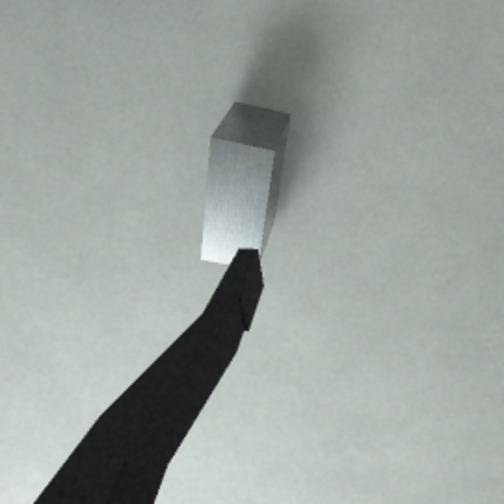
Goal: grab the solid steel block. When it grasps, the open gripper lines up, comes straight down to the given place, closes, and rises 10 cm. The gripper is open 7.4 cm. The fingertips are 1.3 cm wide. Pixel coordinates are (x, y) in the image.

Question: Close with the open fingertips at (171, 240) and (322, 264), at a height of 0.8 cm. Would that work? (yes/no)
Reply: no
